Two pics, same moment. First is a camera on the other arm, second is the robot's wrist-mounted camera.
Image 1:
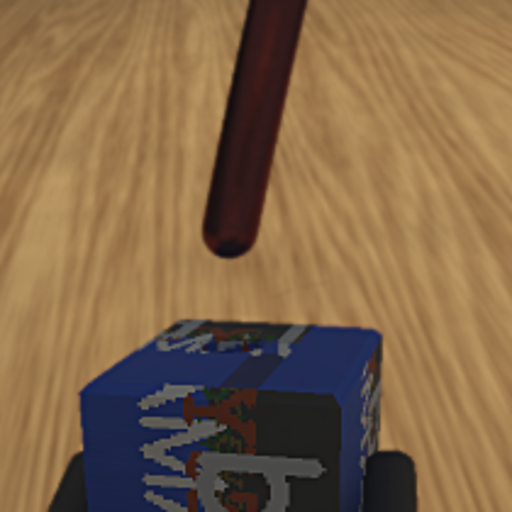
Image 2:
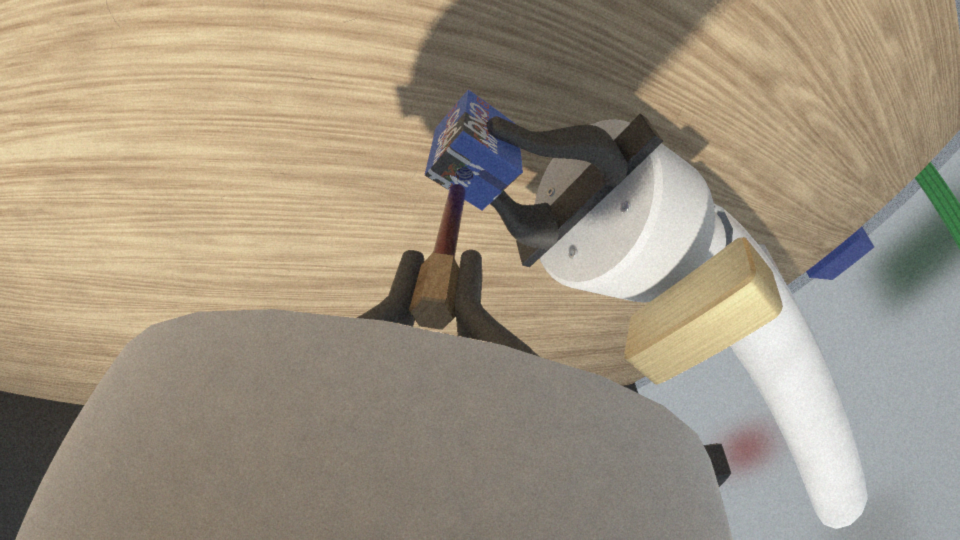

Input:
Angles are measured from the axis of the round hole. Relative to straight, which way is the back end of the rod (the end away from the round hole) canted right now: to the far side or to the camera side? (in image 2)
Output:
Camera side
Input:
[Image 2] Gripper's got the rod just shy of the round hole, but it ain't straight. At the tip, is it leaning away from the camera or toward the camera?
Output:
Away
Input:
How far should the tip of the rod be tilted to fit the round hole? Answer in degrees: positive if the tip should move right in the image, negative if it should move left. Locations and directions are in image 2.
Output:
-2°
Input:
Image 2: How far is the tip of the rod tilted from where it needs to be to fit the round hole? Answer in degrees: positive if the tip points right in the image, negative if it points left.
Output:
+2°
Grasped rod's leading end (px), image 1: (224, 258)
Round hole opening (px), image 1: (230, 343)
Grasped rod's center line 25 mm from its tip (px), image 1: (276, 10)
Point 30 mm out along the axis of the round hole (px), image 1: (231, 34)
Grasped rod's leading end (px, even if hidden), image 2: (457, 189)
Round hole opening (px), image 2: (464, 175)
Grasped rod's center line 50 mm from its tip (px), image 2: (439, 278)
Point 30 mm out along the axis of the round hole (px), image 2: (458, 233)
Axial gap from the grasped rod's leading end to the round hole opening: 8.2 mm
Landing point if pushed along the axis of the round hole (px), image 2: (459, 175)
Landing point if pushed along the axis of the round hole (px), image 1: (225, 340)
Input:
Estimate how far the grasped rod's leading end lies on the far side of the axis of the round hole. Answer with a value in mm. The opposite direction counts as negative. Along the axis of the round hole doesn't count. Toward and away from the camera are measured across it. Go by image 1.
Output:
1.6
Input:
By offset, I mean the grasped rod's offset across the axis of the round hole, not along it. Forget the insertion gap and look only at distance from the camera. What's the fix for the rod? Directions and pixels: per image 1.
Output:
Move it toward the camera.
